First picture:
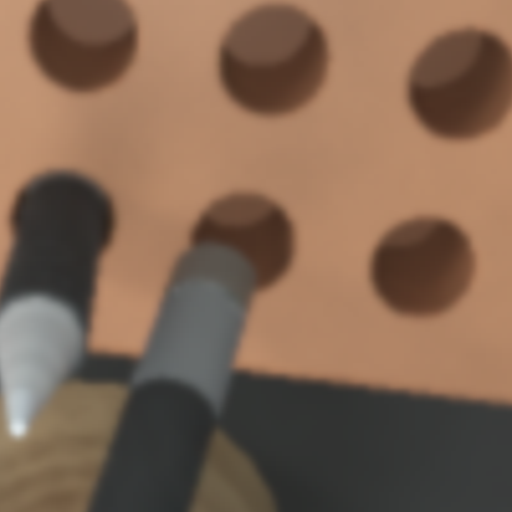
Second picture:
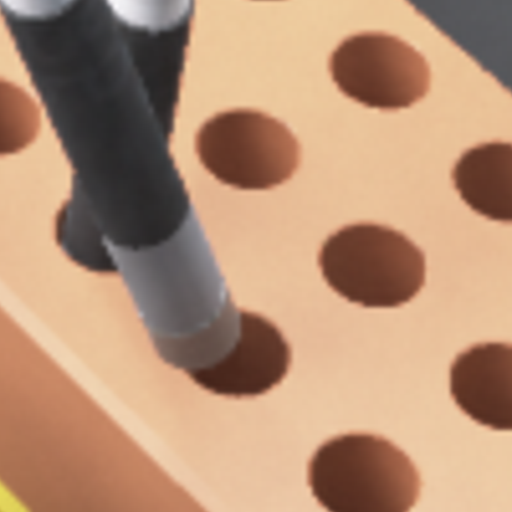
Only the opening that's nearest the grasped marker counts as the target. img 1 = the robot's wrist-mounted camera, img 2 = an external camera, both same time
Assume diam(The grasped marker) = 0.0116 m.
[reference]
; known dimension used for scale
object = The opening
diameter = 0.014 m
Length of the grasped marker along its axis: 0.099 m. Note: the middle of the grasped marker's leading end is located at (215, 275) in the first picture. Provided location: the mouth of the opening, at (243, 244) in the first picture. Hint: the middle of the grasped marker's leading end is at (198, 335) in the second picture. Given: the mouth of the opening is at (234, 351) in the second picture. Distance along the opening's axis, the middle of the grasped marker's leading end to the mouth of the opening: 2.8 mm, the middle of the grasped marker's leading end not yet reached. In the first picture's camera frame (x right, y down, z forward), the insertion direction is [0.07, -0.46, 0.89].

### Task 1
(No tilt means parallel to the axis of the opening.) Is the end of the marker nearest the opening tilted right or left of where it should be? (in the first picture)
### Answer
right
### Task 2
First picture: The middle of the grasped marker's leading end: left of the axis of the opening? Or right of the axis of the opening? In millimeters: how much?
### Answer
4.0 mm left
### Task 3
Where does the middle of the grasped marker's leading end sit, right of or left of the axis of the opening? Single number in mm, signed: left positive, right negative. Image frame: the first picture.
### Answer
4.0
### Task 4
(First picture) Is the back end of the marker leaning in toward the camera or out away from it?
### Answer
away
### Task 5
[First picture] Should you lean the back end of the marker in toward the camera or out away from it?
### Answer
toward
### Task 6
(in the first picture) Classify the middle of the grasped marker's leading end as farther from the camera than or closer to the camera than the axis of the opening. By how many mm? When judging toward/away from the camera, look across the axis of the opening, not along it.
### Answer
2.9 mm farther
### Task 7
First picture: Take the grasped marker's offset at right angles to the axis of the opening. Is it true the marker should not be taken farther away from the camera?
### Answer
Yes
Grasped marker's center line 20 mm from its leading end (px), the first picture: (184, 370)
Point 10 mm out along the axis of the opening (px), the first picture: (245, 269)
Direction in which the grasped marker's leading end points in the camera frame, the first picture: [0.26, -0.70, 0.67]
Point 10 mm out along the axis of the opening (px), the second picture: (244, 301)
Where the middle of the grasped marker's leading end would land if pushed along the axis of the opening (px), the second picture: (195, 349)
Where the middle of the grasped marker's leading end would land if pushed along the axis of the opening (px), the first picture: (215, 268)
